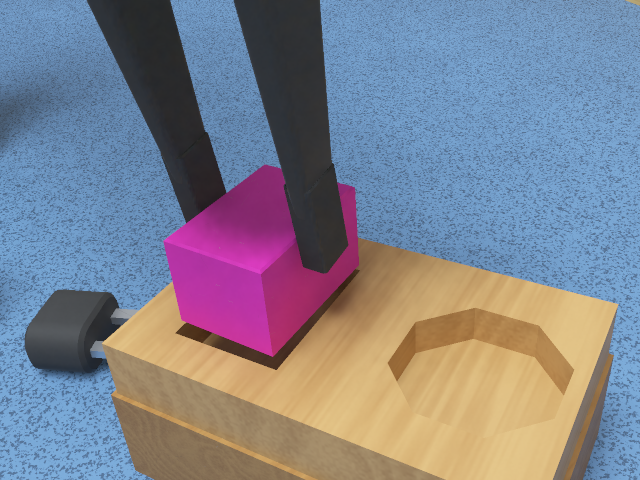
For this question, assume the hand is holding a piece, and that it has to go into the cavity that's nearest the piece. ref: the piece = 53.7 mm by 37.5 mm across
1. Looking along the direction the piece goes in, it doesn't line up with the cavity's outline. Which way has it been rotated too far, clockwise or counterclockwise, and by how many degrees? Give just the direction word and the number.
clockwise 2.5
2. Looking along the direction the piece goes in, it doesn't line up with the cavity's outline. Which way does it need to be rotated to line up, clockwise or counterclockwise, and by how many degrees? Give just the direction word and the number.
counterclockwise 2.5
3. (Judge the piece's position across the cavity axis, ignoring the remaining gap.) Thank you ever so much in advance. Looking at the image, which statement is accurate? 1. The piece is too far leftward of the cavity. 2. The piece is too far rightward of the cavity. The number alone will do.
2
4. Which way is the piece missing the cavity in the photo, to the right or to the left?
It's missing it to the right.
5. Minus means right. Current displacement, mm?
-1.2 mm
